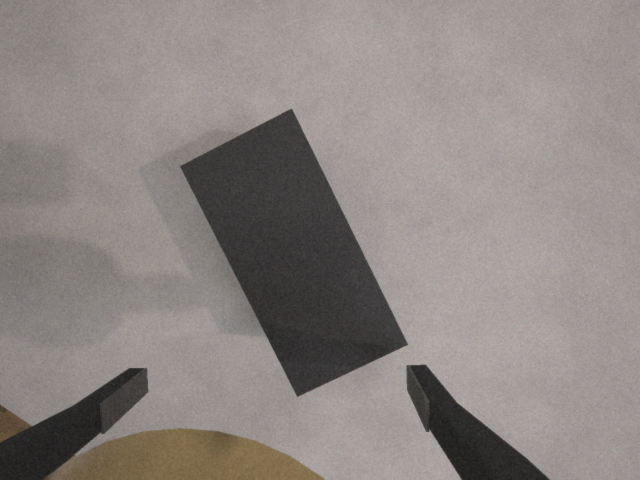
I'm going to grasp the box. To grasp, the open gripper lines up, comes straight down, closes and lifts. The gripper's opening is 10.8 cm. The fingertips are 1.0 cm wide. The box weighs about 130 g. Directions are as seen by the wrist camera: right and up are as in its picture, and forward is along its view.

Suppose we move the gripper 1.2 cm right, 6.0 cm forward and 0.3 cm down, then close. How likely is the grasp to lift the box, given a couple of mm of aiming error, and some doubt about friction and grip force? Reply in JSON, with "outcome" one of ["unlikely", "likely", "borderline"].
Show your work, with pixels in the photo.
Open fingertips: (217, 345) and (401, 342)
Their height above the table: 3.4 cm
Way in: clear.
The fingers overlap it by 4.3 cm from their tips.
They meet a corner or a slope.
That's too steep for friction to hold.
Answer: {"outcome": "unlikely"}

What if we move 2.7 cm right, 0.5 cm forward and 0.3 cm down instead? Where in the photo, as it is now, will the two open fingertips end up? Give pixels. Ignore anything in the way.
(216, 383) and (468, 380)

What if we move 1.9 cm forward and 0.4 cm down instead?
(167, 372) and (396, 370)

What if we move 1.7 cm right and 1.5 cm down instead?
(188, 415) and (448, 413)

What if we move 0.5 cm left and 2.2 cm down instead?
(135, 431) and (393, 429)

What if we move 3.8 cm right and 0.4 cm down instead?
(239, 390) and (499, 388)

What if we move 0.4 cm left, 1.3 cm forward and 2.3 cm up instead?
(154, 319) and (390, 315)

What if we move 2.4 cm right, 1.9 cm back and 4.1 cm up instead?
(188, 289) and (487, 284)
